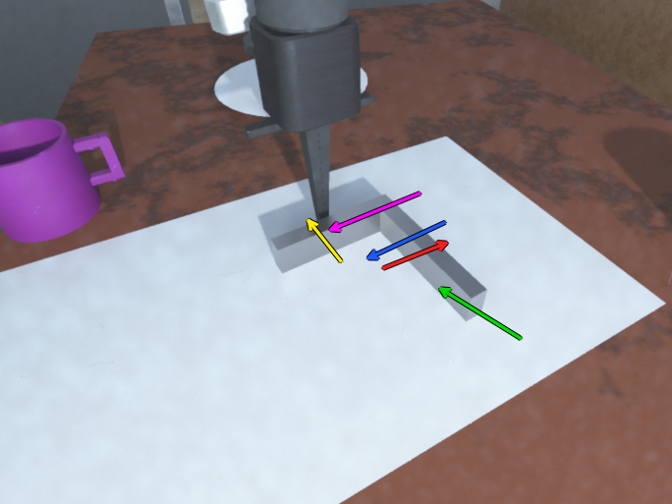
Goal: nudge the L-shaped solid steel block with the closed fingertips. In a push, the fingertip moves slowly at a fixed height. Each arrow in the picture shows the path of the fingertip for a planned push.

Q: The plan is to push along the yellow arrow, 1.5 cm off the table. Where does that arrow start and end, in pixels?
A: From (340, 261) to (308, 220)

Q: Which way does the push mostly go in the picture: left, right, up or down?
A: up

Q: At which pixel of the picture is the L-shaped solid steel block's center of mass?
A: (381, 244)

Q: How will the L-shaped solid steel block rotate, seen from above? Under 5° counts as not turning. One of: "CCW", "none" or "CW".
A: CW
